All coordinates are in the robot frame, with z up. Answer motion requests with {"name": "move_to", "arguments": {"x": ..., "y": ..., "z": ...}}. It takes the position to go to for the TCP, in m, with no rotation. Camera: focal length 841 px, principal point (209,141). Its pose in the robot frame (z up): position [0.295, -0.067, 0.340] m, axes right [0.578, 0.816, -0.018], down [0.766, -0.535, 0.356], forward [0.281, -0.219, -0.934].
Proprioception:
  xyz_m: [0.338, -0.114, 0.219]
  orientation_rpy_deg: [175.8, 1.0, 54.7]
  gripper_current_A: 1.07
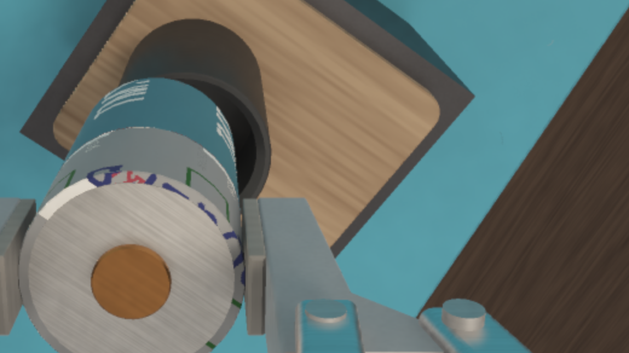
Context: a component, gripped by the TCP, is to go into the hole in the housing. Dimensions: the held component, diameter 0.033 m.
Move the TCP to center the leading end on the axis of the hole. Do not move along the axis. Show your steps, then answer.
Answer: Now at [0.338, -0.114, 0.219]
Move by [0.008, 0.000, 0.000]
x: 0.338 + 0.008 = 0.346
y: -0.114 + 0.000 = -0.114
z: 0.219 + 0.000 = 0.219
Final answer: {"name": "move_to", "arguments": {"x": 0.346, "y": -0.114, "z": 0.219}}
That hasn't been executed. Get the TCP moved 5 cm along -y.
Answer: {"name": "move_to", "arguments": {"x": 0.338, "y": -0.164, "z": 0.219}}
